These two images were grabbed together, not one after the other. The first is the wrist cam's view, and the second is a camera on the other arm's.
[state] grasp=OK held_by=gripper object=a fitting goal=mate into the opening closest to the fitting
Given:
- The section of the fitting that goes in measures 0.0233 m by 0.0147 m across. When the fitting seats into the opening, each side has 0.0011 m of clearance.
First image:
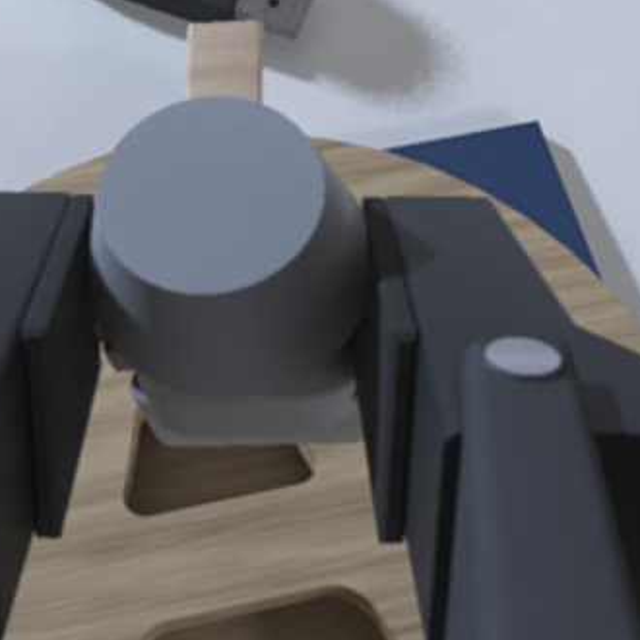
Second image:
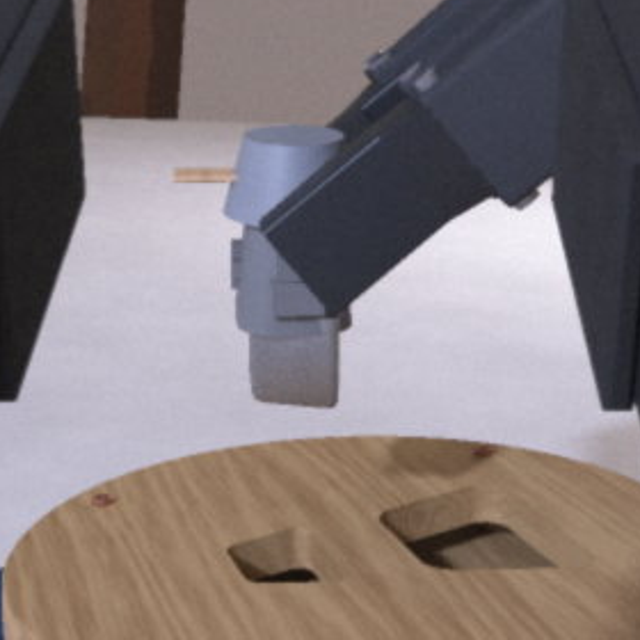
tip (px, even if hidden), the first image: (264,382)
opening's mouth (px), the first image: (212,437)
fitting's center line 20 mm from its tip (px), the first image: (244,312)
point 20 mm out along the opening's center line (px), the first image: (207,384)
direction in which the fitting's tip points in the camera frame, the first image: [0.12, 0.47, 0.88]
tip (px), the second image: (292,385)
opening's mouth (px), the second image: (283,558)
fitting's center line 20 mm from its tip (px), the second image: (292,274)
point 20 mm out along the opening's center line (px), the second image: (280,441)
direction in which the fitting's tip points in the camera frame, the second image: [-0.01, 0.99, 0.10]
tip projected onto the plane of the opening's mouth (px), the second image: (295,543)
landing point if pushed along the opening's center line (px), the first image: (261,457)

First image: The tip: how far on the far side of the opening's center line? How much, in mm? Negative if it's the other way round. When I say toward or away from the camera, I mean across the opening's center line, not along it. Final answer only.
-2.8

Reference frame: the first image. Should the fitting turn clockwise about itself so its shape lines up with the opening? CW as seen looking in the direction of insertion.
no

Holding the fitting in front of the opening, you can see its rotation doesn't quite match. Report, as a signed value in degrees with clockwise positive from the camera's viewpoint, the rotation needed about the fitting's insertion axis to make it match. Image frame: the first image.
-13 degrees

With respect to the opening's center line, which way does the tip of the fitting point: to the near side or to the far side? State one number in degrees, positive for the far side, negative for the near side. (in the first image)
1

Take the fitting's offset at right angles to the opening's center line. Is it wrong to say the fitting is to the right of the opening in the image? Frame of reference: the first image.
No

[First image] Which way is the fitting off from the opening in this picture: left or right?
right

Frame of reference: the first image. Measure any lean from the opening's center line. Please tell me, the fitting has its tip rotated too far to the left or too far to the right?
Too far to the right.
